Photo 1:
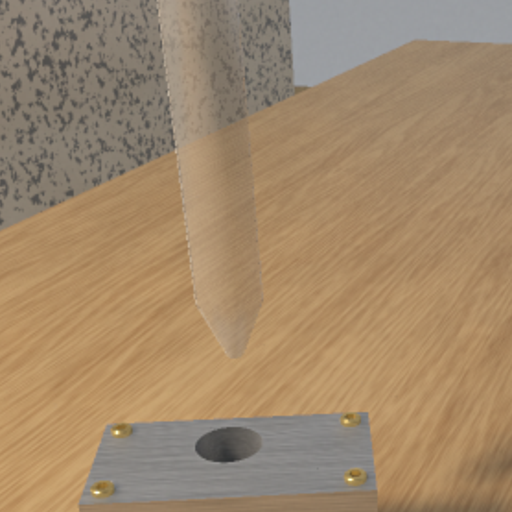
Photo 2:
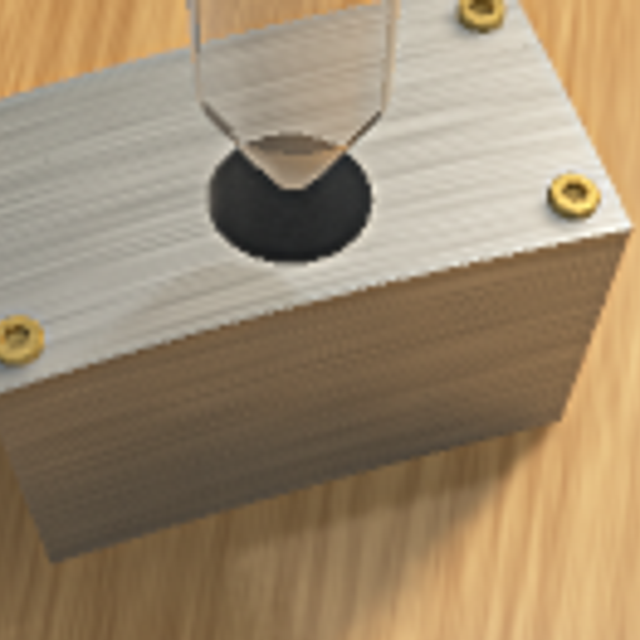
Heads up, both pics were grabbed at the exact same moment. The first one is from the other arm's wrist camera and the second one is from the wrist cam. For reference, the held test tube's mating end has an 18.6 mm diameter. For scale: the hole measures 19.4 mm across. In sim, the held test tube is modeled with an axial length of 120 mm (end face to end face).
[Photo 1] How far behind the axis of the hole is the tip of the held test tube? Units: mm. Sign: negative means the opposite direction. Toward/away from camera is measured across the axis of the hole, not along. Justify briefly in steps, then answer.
Photo 1: tip at (235, 355), hole at (229, 444)
Photo 2: tip at (293, 171), hole at (289, 197)
Let g be the gap along the axis, d the offset away from photo 1's camera, and s the offset to the right in photo 1
s ≈ 4.6 mm
In photo 1 it looks 24.9 mm out along the axis: 0.85 g + 0.52 d - 0.01 s = 24.9
In photo 2 it looks 2.8 mm out along the axis: 0.55 g - 0.76 d - 0.36 s = 2.8
Solving: g = 22.8 mm, d = 10.7 mm
Answer: 10.7

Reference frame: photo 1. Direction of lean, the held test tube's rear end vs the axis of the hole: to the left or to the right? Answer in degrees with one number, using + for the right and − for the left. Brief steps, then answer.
Tip at (235, 355)
50 mm back along its center line: (216, 178)
If it were straight, that would be at (216, 178)
The difference has a component of 0.0 px to the left
At about 3.95 px/mm, that's 0.0 / 3.95 = 0.0 mm
Its rear end leans asin(0.0 / 50) = 0° that way
Answer: 0
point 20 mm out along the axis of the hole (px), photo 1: (221, 382)
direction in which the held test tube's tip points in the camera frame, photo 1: [0.02, 0.85, 0.53]
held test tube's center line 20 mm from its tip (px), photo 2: (293, 58)
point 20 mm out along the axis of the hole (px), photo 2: (289, 101)
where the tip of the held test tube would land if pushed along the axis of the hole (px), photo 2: (292, 277)
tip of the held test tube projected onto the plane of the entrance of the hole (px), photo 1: (242, 424)
